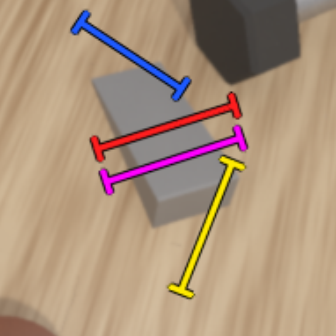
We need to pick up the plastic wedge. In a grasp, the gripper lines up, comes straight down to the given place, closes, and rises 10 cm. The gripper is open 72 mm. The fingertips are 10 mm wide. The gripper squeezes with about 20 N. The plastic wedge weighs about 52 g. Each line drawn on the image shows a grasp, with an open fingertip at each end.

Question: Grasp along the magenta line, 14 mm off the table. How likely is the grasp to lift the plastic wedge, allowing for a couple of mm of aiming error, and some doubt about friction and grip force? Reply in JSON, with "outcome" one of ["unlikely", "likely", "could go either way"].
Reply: {"outcome": "likely"}
